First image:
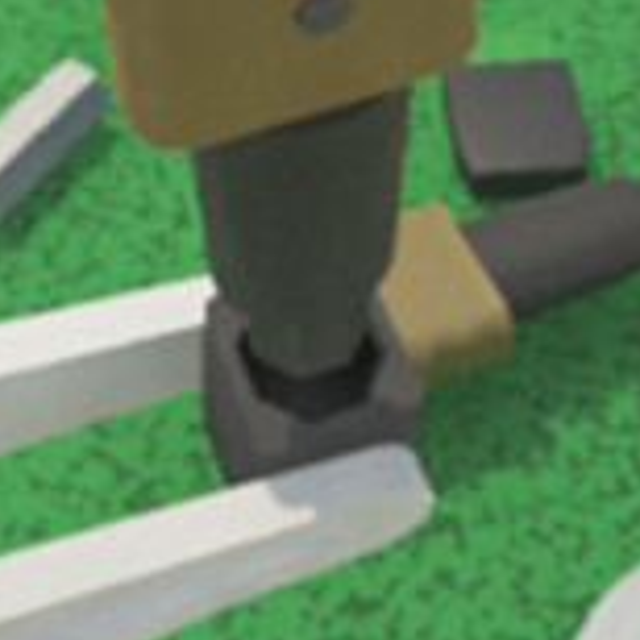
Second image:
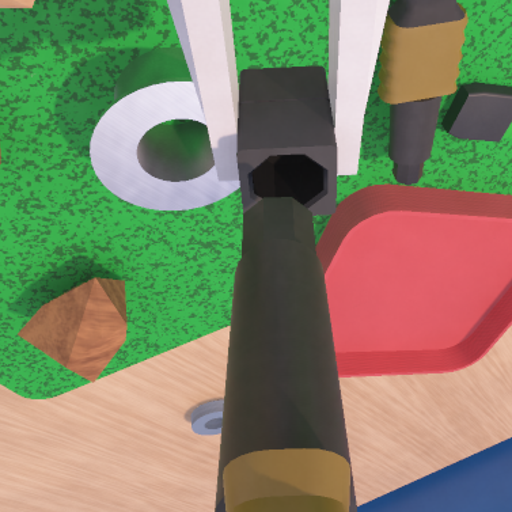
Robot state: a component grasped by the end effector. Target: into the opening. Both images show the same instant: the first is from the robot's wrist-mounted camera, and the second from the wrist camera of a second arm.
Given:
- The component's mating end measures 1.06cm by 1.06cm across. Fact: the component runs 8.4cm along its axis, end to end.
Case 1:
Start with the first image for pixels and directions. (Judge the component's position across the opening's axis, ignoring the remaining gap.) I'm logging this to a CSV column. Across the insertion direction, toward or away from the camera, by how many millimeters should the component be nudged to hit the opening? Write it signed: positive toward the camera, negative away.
-2.7
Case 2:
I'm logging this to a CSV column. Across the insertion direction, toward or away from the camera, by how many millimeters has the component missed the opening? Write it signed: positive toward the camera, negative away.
2.7
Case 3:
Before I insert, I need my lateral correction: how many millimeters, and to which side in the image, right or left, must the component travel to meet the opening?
0.9 mm, right
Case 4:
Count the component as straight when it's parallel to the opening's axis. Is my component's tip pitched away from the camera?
Yes.
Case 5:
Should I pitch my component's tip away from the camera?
No.
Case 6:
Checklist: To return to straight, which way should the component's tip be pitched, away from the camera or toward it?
The tip should be pitched 2° toward the camera.
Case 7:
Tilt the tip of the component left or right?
Left
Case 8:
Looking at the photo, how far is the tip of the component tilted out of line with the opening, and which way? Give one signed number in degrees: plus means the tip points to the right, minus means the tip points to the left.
3°
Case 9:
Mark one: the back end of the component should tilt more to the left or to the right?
right
